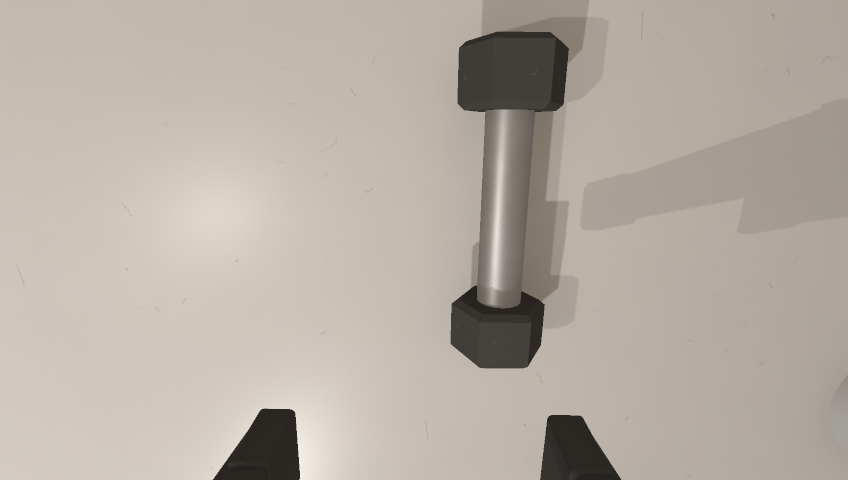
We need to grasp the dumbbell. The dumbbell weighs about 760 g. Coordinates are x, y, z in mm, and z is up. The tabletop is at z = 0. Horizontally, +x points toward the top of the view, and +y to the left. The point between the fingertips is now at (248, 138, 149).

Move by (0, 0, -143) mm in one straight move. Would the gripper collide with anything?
Yes.

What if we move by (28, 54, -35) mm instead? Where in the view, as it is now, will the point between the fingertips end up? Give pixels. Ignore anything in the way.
(250, 286)

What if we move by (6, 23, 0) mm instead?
(324, 425)

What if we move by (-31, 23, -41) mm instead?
(358, 433)

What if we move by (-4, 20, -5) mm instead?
(345, 446)
